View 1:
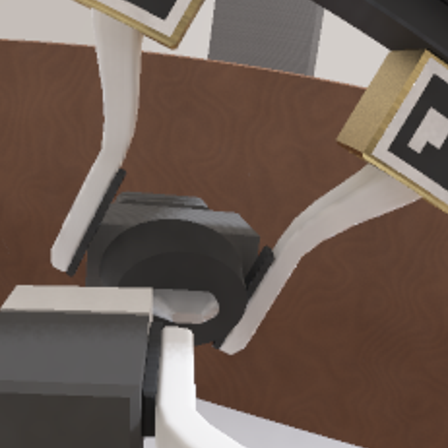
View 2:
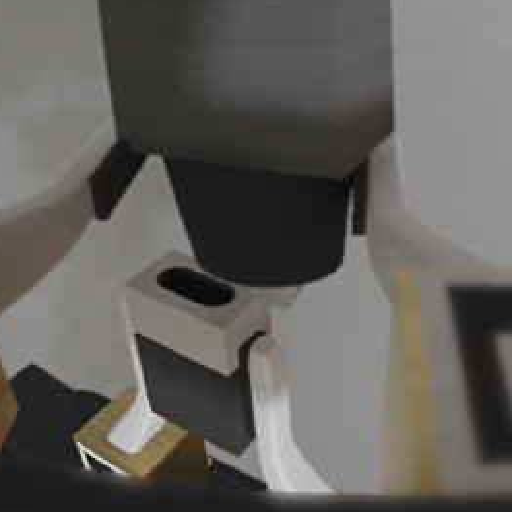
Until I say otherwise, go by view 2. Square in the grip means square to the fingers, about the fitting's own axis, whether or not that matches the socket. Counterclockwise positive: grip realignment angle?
+22.4°
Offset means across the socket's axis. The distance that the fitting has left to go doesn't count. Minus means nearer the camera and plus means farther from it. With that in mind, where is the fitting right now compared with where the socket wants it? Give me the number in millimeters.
-7.7 mm
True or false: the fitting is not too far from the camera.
True
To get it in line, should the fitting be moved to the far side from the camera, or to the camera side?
To the far side from the camera, 7.7 mm.
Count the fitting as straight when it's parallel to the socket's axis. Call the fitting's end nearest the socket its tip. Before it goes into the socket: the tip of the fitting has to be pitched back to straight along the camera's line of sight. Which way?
Away from the lens
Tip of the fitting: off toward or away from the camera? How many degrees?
Toward, 5.2°
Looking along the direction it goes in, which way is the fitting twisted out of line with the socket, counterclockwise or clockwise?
It's twisted 4.3° counterclockwise out of line.
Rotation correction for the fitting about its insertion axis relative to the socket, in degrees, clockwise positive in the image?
+4.3
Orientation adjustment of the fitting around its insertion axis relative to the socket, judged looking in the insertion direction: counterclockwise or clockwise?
clockwise
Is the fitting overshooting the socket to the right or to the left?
right
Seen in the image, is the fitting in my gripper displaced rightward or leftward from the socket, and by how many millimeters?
Rightward, 9.1 mm
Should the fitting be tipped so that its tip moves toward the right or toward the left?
Its tip should move toward the left.
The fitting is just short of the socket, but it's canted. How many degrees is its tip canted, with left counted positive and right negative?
-4.4°
